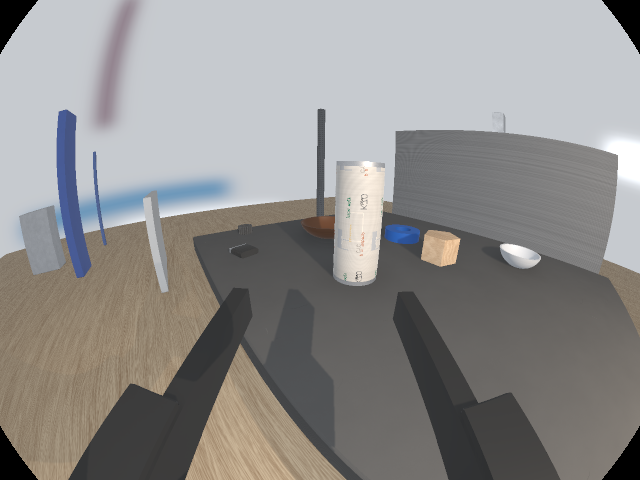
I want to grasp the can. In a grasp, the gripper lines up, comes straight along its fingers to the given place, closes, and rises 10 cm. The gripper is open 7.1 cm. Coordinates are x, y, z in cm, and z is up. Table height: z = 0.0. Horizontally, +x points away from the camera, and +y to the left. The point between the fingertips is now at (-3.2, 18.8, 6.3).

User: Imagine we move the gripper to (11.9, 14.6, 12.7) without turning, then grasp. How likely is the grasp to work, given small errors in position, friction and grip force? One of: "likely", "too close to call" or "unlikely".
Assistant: too close to call

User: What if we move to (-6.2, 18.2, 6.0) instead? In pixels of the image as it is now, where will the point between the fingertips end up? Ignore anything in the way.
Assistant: (339, 356)

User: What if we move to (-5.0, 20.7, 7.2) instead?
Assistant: (275, 311)

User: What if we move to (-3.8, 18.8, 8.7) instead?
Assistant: (324, 266)

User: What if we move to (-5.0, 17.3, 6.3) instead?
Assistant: (358, 329)
